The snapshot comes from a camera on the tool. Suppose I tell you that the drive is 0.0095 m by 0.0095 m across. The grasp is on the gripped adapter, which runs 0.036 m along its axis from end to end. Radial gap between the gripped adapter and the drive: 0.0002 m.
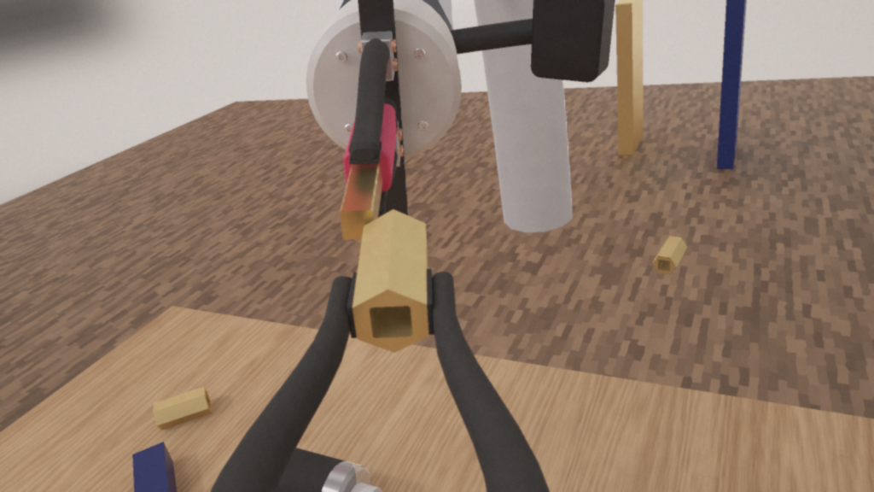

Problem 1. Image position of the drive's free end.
(357, 225)
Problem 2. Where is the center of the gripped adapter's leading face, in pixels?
(396, 239)
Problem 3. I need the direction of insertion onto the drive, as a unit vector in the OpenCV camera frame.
[-0.02, -0.51, 0.86]
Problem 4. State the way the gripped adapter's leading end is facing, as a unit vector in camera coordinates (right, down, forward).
[-0.02, -0.57, 0.82]
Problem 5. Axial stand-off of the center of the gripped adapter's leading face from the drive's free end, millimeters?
1.2 mm
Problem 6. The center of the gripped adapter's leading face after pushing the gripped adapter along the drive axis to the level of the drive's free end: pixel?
(396, 236)
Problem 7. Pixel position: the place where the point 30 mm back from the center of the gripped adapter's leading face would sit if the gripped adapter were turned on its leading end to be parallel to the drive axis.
(391, 299)
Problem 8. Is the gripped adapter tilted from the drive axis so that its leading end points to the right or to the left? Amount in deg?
left, 1°
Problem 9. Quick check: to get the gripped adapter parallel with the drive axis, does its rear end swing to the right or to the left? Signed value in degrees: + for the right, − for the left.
-1
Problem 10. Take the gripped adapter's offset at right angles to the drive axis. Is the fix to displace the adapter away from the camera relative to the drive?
No
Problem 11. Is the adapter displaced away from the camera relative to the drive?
Yes
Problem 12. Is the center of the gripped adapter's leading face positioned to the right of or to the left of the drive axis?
right
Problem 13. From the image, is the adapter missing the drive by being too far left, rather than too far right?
No
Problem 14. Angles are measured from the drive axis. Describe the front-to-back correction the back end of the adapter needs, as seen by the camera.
Leaning toward the camera
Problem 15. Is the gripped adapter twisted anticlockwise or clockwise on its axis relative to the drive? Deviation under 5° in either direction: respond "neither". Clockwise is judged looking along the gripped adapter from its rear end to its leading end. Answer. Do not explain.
neither
